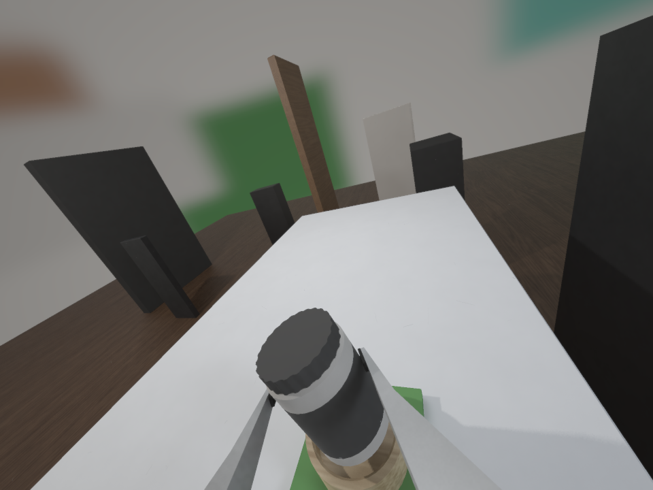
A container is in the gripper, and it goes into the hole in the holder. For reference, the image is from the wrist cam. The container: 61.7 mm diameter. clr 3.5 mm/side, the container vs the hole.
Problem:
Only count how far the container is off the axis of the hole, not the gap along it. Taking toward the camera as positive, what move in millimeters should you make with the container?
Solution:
-6.0 mm

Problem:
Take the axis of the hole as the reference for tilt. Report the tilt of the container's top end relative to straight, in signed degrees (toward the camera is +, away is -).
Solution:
-7°

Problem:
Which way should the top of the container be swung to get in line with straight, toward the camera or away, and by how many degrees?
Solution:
Toward the camera, 7°

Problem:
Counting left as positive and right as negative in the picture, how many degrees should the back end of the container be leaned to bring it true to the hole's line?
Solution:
-10°

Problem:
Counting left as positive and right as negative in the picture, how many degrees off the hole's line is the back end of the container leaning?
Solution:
10°

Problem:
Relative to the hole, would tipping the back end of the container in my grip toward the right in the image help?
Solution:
Yes

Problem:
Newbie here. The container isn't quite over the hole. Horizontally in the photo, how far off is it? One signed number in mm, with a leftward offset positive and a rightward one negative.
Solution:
-2.2 mm
